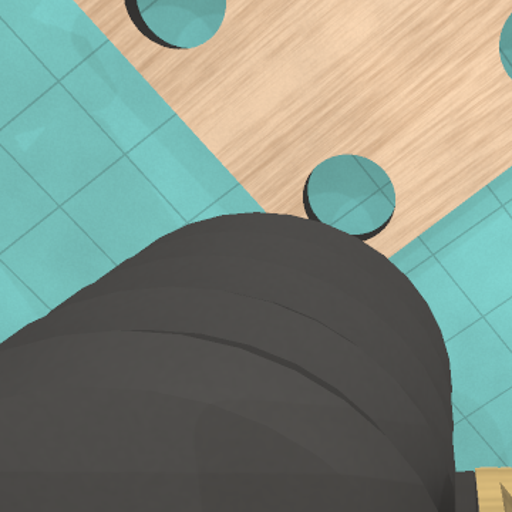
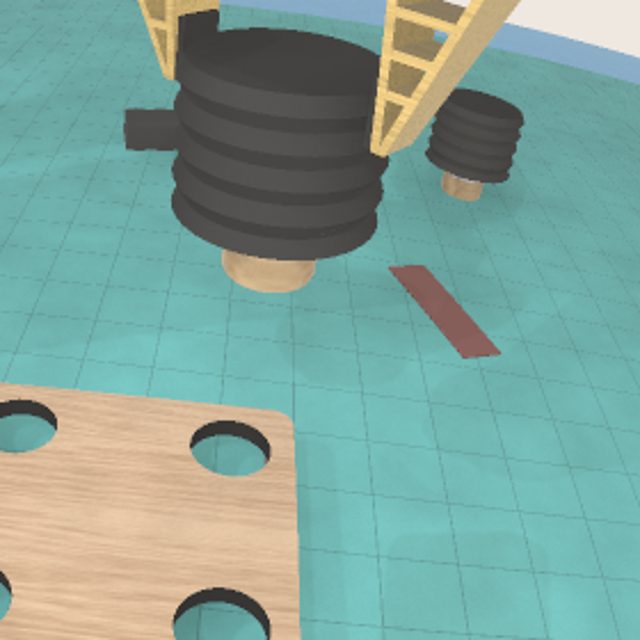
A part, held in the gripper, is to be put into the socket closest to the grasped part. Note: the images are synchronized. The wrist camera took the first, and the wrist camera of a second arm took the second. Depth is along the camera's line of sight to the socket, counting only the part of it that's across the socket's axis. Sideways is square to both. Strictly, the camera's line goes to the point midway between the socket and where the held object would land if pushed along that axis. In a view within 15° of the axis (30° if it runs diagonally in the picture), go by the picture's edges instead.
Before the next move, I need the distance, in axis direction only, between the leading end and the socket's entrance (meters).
0.069 m
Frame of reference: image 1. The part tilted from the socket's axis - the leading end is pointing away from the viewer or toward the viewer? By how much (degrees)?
Away, 3 deg
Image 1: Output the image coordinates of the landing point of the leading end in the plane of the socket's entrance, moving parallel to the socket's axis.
(349, 215)
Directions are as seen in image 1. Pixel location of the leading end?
(298, 330)
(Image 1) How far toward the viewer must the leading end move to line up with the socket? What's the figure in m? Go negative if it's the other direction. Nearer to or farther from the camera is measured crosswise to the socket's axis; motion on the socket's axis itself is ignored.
0.005
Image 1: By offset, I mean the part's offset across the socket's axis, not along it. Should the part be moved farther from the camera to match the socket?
No
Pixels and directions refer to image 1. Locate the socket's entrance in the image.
(349, 199)
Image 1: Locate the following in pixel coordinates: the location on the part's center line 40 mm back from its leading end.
(225, 473)
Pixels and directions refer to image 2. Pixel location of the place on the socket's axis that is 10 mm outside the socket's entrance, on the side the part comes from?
(234, 425)
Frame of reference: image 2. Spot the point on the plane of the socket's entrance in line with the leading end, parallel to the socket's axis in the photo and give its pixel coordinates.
(240, 440)
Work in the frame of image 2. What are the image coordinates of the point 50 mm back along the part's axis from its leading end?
(285, 110)
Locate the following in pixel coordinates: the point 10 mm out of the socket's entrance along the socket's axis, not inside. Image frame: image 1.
(344, 209)
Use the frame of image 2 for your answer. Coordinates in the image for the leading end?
(268, 267)
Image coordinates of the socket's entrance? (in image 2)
(230, 447)
